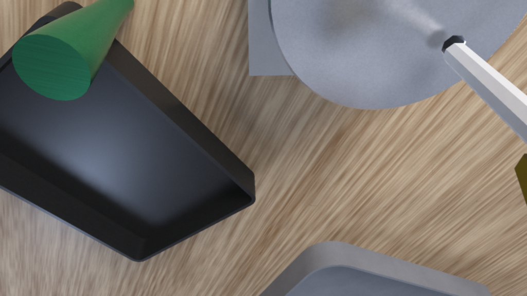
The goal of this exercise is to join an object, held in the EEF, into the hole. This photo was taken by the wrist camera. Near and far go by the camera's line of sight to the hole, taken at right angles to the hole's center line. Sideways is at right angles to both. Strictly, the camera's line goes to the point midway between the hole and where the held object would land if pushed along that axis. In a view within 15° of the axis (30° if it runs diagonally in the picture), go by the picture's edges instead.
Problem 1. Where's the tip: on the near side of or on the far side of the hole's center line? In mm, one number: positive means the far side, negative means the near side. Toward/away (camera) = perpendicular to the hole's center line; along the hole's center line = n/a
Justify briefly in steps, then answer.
Tip at [454, 53], hole at [453, 46]
Gap along the axis ≈ 6.7 mm
Pushed straight in, it lands at [445, 45]
Its miss has a component of 5.9 px to the near side
Scale that way ≈ 2.25 px/mm
Offset = 5.9 / 2.25 = 2.6 mm
Answer: -2.6
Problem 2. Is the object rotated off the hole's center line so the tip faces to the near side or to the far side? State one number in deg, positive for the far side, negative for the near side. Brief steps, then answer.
If it were straight, the object would be seen about 39° from end-on
It's seen about 36° from end-on
Its rear end leans 39 - 36 = 3° to the near side, so its tip points to the far side
Answer: +3
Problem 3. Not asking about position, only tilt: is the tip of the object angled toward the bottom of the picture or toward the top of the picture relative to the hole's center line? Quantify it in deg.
2° up
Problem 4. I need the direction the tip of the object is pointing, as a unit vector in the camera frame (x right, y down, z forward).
[0.01, -0.63, 0.78]
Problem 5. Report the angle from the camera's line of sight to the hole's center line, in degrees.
38
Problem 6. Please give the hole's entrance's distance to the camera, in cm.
14.2 cm
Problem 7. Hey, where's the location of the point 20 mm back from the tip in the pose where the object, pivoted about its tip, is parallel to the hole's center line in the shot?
[488, 80]
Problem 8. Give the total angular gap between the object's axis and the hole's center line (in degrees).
4
